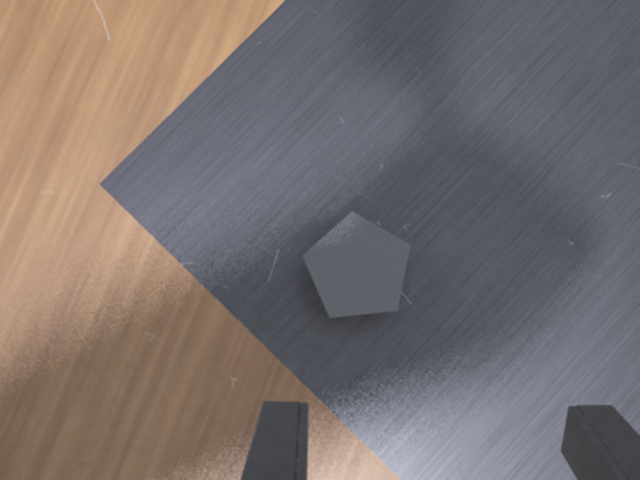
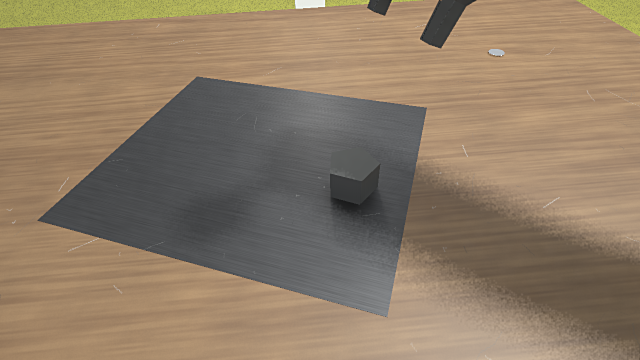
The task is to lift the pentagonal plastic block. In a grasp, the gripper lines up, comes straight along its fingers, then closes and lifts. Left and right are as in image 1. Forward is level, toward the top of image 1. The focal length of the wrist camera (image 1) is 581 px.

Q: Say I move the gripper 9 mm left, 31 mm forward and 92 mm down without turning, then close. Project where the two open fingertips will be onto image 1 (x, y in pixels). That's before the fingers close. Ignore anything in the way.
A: (289, 289) and (433, 290)

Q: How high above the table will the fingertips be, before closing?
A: 35 mm

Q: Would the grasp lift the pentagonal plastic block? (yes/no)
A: no
